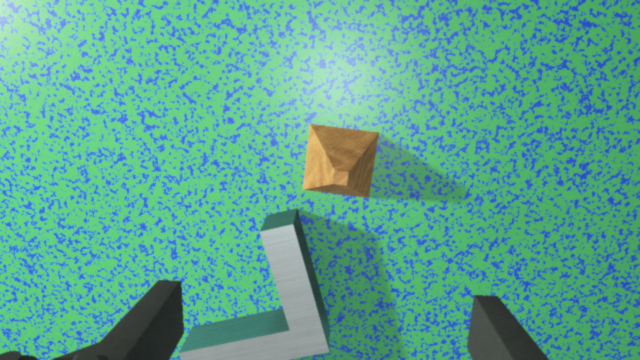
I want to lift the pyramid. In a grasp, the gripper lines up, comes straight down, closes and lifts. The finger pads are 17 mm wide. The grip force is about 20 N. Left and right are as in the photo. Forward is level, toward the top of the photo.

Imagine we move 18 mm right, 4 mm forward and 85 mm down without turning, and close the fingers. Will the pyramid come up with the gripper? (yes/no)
no

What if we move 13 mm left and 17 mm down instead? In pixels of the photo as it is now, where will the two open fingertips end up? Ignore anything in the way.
(162, 277) and (413, 289)

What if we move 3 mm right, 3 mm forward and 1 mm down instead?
(194, 295) and (481, 309)

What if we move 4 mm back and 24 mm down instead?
(207, 280) and (447, 291)

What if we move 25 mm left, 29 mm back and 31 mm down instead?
(150, 330) and (367, 341)

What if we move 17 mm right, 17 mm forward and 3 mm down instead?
(243, 249) and (536, 262)
